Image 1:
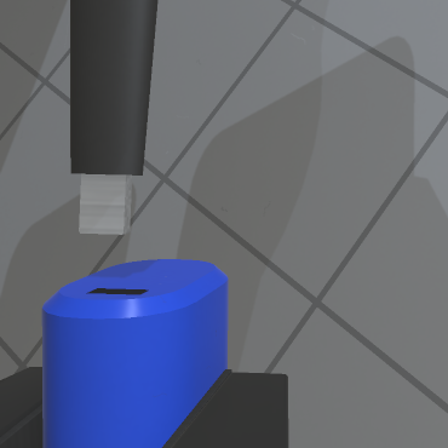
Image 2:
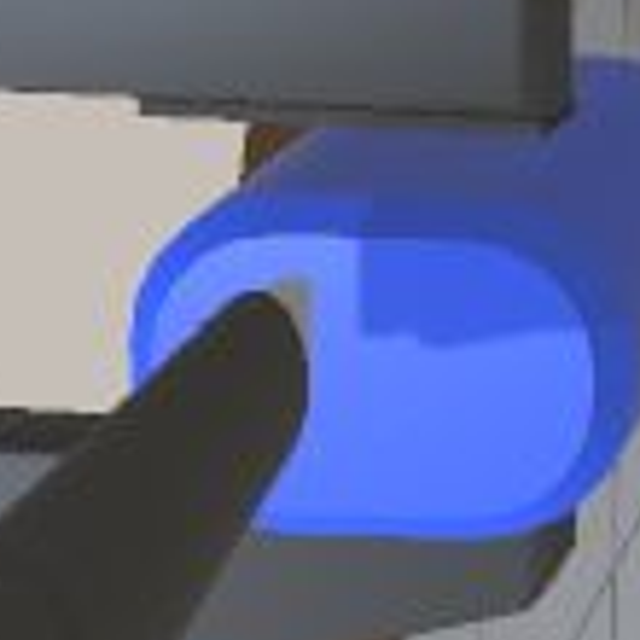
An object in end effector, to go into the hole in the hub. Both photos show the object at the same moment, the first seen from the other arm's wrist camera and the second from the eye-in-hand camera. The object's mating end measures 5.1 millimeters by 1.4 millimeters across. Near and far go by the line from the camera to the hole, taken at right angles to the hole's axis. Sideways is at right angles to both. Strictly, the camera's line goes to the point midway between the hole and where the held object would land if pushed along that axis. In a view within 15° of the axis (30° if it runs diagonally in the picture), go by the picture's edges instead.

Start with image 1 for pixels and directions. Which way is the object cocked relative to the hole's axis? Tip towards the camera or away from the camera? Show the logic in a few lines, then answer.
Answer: If it were straight, the object would be seen about 80° from end-on
It's seen about 85° from end-on
Its tail end leans 85 - 80 = 5° away from the camera, so its tip points towards the camera
Answer: towards
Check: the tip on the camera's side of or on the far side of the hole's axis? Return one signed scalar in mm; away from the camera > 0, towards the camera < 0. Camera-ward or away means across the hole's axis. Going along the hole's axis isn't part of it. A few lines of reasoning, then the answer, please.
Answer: Image 1: tip at (104, 233), hole at (118, 291)
Image 2: tip at (294, 333), hole at (226, 383)
Let g be the gap along the axis, d the offset away from image 1's camera, and s the offset to the right in image 1
s ≈ -1.4 mm
In image 1 it looks 6.7 mm out along the axis: 0.97 g + 0.24 d = 6.7
In image 2 it looks -3.4 mm out along the axis: 0.44 g - 0.86 d + 0.25 s = -3.4
Solving: g = 5.4 mm, d = 6.3 mm
Answer: 6.3
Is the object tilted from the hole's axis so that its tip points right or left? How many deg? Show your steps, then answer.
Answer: Tip at (104, 233)
20 mm back along its center line: (111, 61)
If it were straight, that would be at (104, 59)
The difference has a component of 7.3 px right
At about 9.97 px/mm, that's 7.3 / 9.97 = 0.7 mm
Its tail end leans asin(0.7 / 20) = 2° that way, so its tip points left
Answer: 2 deg left
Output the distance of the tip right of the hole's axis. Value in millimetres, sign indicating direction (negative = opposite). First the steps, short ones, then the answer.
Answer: Tip at (104, 233), hole at (118, 291)
Gap along the axis ≈ 5.4 mm
Pushed straight in, it lands at (104, 279)
Its miss has a component of 14.0 px left
Scale that way ≈ 10.19 px/mm
Offset = 14.0 / 10.19 = 1.4 mm
Answer: -1.4
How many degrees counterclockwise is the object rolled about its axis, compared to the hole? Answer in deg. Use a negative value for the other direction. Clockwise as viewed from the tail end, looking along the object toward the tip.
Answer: 0
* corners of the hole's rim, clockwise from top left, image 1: (86, 293), (97, 288), (150, 289), (140, 294)
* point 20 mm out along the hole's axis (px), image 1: (118, 107)
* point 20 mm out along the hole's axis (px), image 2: (48, 548)
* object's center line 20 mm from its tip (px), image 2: (166, 496)
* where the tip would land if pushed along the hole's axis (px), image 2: (333, 296)
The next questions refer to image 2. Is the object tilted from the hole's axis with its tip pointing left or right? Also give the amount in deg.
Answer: 5 deg left
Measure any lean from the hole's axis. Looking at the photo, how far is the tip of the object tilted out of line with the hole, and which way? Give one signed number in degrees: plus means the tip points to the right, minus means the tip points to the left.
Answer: -5°
